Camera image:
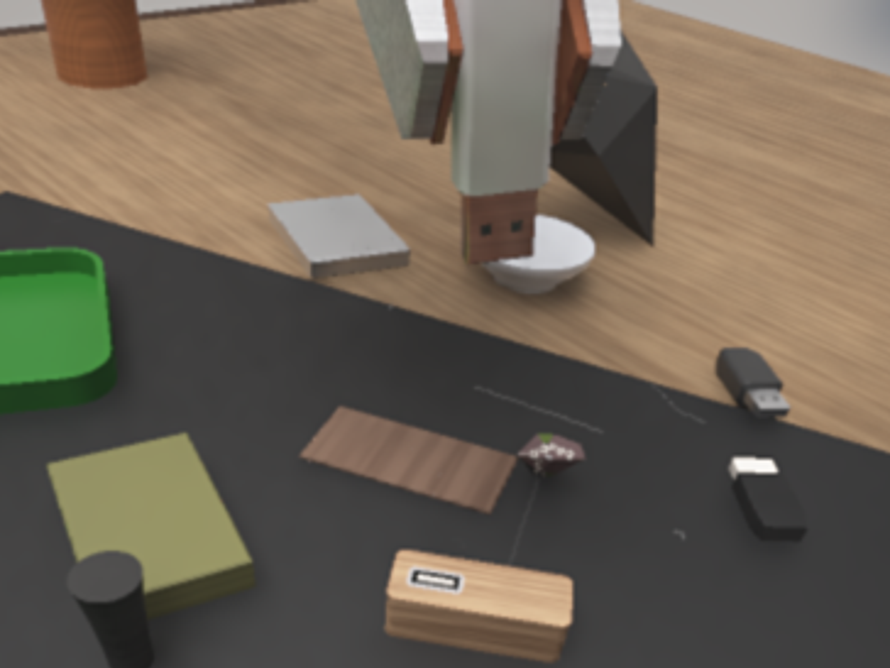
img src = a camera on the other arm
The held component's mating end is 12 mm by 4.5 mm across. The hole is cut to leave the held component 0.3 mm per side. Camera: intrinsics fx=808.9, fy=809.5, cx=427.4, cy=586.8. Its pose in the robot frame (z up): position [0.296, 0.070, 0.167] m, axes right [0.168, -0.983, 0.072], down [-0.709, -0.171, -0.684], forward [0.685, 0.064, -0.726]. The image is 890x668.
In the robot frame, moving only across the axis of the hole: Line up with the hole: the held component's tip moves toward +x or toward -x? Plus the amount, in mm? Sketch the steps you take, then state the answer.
Move to the right ≈ -4.4 mm, along [0.07, -1.00, 0.00]
Move away from the viewer ≈ 6.9 mm, along [1.00, 0.07, 0.00]
x: -4.4 × 0.07 + 6.9 × 1.0 = 6.6 mm
Answer: +x, 6.6 mm

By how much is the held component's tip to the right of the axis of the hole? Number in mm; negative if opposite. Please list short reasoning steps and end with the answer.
Lower end at (497, 256), hole at (435, 580)
Gap along the axis ≈ 89.6 mm
Pushed straight in, it lands at (449, 601)
Its miss has a component of 16.9 px to the right
Scale that way ≈ 3.88 px/mm
Offset = 16.9 / 3.88 = 4.4 mm
Answer: 4.4

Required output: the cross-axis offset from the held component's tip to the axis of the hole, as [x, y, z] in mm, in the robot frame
[6.6, 4.8, 0.0]

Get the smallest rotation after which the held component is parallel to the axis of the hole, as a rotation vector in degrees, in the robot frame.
[6, 0, 0]

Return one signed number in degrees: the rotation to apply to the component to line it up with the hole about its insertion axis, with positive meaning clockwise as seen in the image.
21

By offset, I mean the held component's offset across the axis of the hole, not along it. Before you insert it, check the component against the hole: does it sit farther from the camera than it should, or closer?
Closer

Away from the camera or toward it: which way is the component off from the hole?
toward

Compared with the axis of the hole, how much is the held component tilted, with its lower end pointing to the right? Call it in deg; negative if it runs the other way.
6

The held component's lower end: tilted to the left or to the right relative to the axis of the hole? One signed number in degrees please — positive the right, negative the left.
6

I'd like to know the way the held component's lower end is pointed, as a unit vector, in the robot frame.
[0.01, -0.10, -0.99]

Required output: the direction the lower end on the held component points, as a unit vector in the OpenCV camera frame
[0.03, 0.69, 0.72]

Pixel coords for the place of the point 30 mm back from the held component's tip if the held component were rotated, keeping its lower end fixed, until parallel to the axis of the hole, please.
(524, 56)
